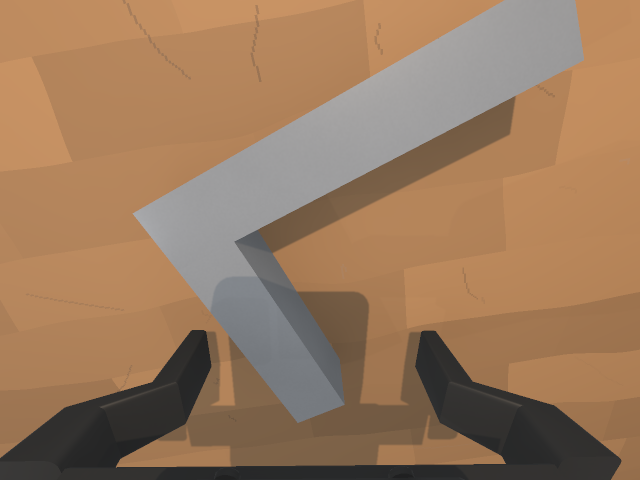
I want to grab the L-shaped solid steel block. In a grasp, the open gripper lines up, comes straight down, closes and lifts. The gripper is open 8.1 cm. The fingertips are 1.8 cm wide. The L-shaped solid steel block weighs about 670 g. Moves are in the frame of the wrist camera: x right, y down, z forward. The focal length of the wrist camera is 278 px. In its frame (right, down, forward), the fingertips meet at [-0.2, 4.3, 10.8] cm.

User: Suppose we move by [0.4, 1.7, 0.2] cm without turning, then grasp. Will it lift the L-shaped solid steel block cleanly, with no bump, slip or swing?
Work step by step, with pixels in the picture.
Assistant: Open fingertips: [220, 392] and [425, 391]
Their height above the table: 1.6 cm
Way in: clear.
The fingers overlap it by 0.7 cm from their tips.
Width at the pads: 2.5 cm
Once gripped, the pads press on it about 15° from head-on.
Weight: about 670 g
Center of mass: [309, 222], 6.7 cm horizontally from the middle of where it's gripped
That's more twist than the pads can resist.
Answer: No.
